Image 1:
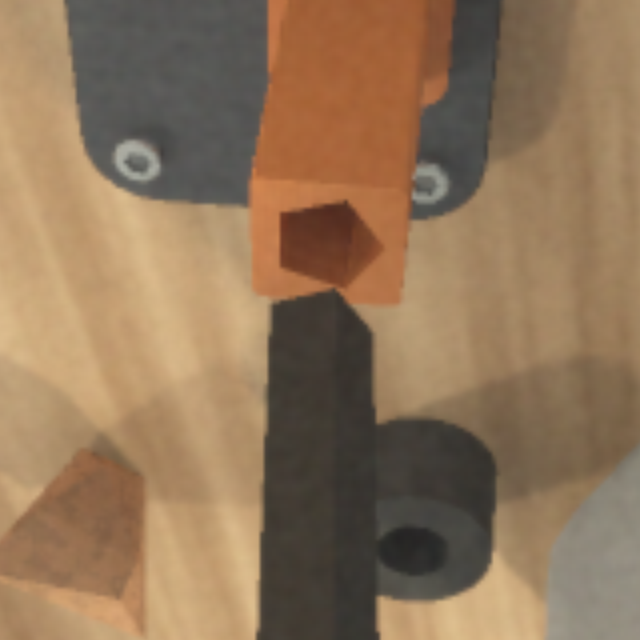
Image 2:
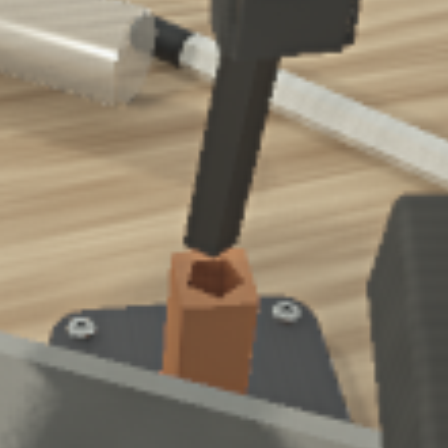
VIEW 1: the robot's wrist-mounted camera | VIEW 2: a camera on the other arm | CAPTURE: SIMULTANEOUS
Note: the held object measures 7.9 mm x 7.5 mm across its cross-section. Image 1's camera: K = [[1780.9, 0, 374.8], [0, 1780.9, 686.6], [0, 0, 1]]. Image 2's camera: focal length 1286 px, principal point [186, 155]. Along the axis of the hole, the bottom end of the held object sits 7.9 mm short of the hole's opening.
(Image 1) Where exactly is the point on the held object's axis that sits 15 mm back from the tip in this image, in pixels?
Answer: [314, 474]
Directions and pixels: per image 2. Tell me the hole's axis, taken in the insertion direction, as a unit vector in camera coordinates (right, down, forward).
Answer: [-0.06, 0.78, 0.63]
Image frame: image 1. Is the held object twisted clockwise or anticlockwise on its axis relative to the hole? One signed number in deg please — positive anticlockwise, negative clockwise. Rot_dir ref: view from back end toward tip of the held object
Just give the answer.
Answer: 0
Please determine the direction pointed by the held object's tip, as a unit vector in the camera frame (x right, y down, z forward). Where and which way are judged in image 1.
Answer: [-0.01, -0.77, 0.64]
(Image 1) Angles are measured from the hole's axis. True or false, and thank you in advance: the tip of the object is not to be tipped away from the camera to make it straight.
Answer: True
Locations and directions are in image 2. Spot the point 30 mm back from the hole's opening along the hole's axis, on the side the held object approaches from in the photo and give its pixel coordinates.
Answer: [232, 110]
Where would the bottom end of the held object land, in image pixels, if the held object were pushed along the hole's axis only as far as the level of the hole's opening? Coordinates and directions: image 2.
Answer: [204, 277]
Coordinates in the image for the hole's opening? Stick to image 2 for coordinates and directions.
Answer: [214, 277]
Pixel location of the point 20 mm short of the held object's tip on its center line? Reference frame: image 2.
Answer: [230, 132]
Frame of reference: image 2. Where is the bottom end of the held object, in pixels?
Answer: [208, 237]
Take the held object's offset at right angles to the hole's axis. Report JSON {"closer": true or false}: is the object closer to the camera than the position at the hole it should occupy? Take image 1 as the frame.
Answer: {"closer": false}
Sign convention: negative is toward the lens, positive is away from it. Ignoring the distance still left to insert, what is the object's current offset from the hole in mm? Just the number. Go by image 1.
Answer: 1.4
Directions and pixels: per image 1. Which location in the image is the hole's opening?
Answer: [327, 244]
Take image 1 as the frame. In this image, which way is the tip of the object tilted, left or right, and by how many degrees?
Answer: Left, 5 degrees
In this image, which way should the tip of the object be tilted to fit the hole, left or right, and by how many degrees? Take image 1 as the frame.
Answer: Right, 5 degrees
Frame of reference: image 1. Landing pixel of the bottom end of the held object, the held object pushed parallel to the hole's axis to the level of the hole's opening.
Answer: [327, 259]
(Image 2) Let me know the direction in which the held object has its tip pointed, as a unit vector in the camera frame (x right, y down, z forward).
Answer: [-0.13, 0.72, 0.68]
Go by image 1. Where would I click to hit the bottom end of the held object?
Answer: [316, 331]
